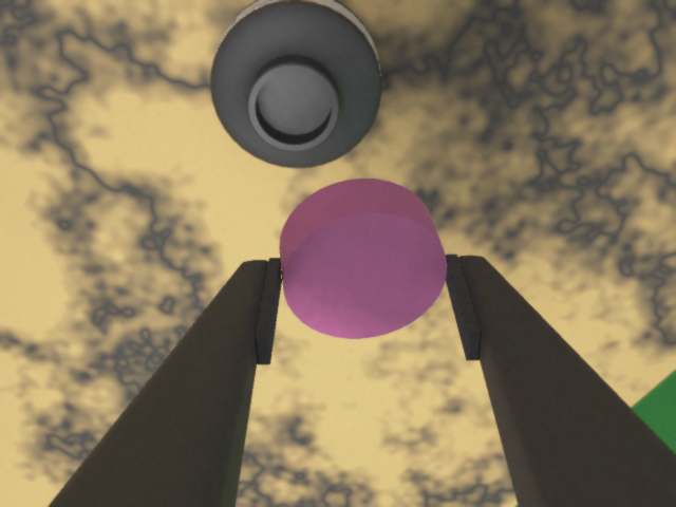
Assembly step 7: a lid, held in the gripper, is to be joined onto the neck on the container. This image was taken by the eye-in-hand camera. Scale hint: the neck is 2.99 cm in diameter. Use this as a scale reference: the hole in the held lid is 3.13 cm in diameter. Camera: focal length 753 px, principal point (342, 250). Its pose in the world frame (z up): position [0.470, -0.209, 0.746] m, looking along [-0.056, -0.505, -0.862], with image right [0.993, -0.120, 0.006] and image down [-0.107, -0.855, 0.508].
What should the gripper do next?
Swing the lid's rear end 7 degrees left and 8 degrees towards the camera, pivoting on its leading end. Move the lid 18 mm left and 2 mm away from the camera. Then slide it straight on.
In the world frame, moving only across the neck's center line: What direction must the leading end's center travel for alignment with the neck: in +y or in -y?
+y
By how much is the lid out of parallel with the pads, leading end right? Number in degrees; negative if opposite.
-7
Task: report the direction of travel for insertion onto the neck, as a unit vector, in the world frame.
[0.00, 0.00, -1.00]
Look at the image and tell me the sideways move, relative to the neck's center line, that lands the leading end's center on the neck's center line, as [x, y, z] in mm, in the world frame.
[-18.5, 1.2, 0.0]
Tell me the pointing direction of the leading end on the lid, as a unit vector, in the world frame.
[-0.10, 0.16, -0.98]
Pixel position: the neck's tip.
(293, 109)
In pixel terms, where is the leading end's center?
(357, 243)
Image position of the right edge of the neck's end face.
(337, 111)
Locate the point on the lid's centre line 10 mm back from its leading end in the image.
(364, 272)
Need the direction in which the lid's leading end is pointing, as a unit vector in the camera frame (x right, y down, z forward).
[-0.13, -0.62, 0.77]
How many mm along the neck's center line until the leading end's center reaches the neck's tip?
88 mm
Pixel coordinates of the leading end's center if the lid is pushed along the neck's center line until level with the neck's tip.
(351, 106)
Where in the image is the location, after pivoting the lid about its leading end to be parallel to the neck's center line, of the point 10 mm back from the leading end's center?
(358, 267)
